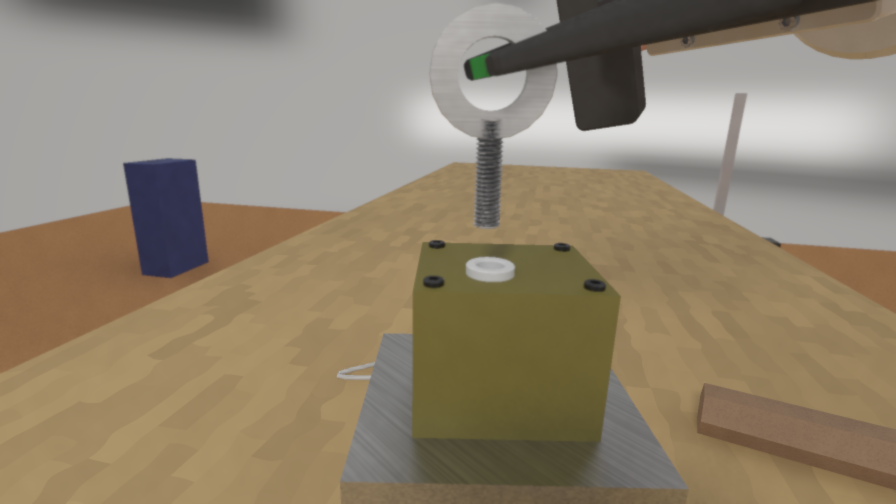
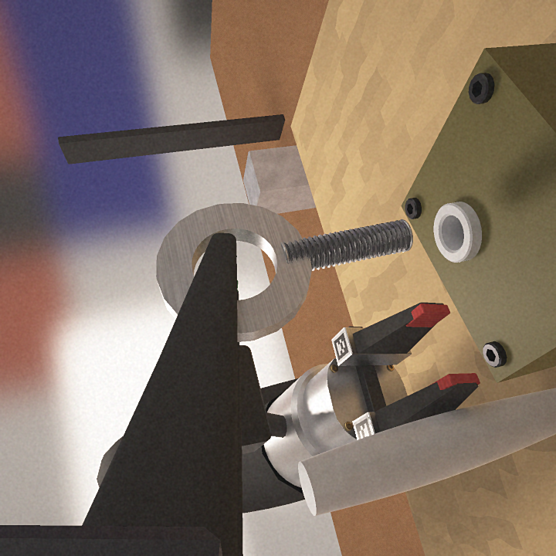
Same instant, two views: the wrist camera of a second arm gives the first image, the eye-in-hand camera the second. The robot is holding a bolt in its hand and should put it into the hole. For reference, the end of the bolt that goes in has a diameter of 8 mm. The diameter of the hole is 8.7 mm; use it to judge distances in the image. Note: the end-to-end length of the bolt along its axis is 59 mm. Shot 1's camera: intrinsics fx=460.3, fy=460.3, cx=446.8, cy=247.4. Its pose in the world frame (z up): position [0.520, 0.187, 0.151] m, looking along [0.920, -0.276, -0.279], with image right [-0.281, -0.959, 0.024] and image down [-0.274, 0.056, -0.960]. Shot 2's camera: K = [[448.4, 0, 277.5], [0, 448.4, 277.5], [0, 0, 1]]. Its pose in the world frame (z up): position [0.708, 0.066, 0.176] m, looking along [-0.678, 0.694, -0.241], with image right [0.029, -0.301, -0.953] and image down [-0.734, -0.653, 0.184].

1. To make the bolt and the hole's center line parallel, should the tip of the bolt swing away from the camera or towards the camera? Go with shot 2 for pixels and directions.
Away
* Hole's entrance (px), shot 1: (490, 264)
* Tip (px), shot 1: (486, 225)
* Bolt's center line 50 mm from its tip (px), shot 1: (494, 40)
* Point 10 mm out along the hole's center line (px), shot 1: (492, 231)
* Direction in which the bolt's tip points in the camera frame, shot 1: [-0.01, 0.95, 0.32]
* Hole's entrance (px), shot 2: (450, 233)
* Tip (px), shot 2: (405, 235)
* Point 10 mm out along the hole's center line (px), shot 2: (414, 240)
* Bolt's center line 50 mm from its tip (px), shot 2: (197, 275)
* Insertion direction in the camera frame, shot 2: [0.95, -0.18, 0.24]
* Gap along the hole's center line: 12 mm
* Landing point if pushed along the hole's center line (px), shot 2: (447, 227)
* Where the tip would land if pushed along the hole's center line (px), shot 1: (484, 263)
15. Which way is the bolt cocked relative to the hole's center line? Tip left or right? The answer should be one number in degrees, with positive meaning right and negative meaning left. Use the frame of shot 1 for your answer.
0
